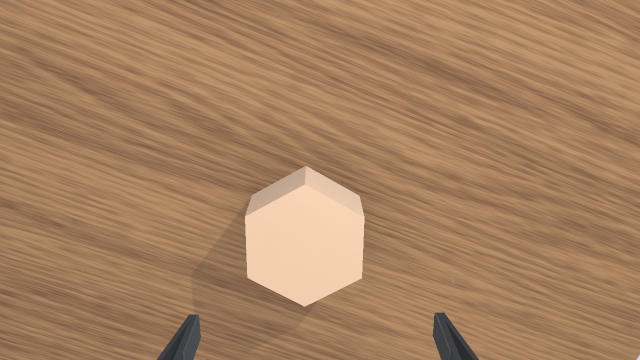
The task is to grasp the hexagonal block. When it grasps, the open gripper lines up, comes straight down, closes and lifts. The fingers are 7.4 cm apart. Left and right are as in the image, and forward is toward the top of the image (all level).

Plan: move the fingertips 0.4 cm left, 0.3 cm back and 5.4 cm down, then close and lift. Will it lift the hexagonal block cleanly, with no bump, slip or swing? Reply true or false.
true
